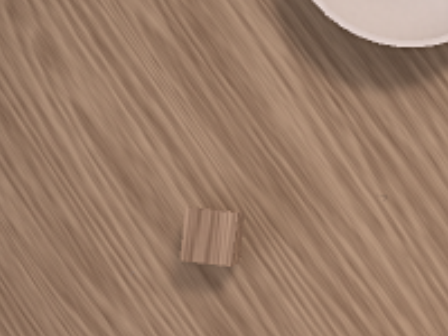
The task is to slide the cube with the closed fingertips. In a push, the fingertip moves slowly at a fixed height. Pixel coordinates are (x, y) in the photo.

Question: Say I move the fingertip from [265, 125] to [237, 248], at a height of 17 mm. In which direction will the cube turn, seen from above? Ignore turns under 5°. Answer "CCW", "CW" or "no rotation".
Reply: CW
